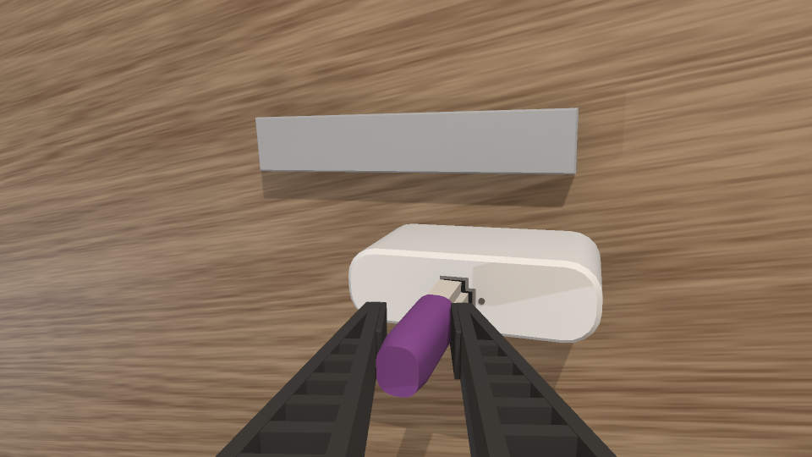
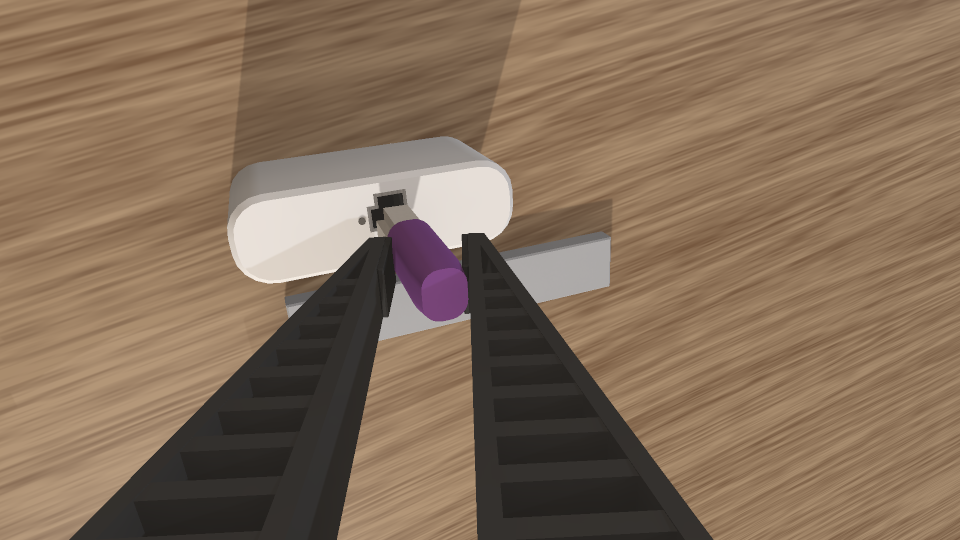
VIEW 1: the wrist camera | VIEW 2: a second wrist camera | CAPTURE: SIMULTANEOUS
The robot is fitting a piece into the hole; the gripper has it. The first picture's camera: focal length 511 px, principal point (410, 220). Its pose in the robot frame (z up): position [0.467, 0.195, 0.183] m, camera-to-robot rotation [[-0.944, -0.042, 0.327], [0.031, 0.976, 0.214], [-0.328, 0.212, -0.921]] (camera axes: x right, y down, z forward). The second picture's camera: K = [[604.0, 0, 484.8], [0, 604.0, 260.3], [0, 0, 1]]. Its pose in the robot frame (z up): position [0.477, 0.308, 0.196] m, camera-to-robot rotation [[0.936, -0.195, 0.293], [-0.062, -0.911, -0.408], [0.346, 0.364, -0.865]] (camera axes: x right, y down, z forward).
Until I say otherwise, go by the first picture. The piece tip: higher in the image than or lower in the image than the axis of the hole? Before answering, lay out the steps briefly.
Tip at (450, 298), hole at (454, 298)
Gap along the axis ≈ 4.7 mm
Pushed straight in, it lands at (454, 293)
Its miss has a component of 4.9 px toward the top of the picture
Scale that way ≈ 3.05 px/mm
Offset = 4.9 / 3.05 = 1.6 mm
Answer: higher

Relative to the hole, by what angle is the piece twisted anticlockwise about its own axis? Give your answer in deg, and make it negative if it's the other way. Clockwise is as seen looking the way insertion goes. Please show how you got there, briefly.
Across its tip, its midline runs from (436, 296) to (464, 300)
Matched to the hole, that would run from (436, 297) to (464, 300)
So it's rolled about 2° clockwise
Answer: -2

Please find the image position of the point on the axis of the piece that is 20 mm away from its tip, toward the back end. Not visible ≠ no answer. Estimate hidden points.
(430, 325)

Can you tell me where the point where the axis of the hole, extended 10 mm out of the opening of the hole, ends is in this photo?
(445, 310)

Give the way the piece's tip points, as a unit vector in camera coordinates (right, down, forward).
[0.33, -0.21, 0.92]

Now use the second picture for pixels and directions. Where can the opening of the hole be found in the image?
(392, 215)

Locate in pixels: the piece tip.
(397, 226)

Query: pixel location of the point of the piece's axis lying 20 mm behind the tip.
(415, 252)

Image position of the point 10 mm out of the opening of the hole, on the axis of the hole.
(400, 227)

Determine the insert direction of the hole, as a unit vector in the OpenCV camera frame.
[-0.35, -0.36, 0.86]

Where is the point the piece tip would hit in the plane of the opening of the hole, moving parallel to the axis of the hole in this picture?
(393, 221)
